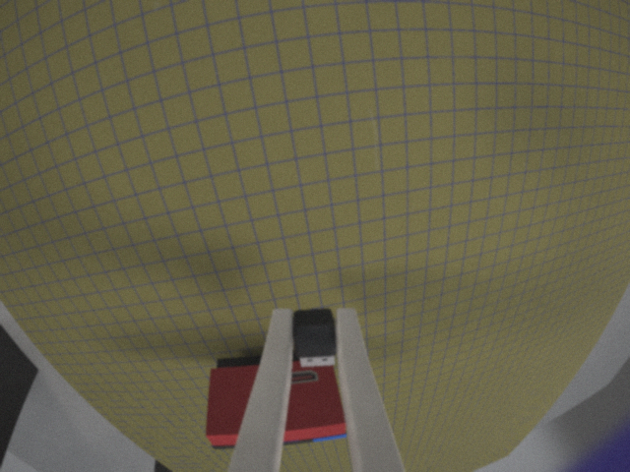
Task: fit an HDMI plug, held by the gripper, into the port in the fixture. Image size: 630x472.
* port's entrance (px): [301, 377]
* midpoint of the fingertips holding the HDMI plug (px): [314, 320]
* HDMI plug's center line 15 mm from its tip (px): [315, 339]
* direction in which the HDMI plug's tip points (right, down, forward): [0.08, 0.87, 0.49]
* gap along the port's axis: 24.2 mm
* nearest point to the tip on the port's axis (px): [297, 347]
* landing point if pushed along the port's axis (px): [319, 390]
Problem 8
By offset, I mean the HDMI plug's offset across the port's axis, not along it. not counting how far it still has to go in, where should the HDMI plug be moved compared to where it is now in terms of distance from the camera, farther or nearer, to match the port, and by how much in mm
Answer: farther, 9.3 mm
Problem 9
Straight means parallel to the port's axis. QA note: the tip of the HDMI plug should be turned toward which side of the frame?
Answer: Left
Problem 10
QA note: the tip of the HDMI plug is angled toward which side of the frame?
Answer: Right
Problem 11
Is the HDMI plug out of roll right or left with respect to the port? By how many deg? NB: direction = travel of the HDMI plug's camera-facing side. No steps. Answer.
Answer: 7 deg left
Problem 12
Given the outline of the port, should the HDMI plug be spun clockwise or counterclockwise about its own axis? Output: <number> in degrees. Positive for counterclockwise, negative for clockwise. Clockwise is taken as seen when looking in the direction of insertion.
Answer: 7
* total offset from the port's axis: 12.5 mm
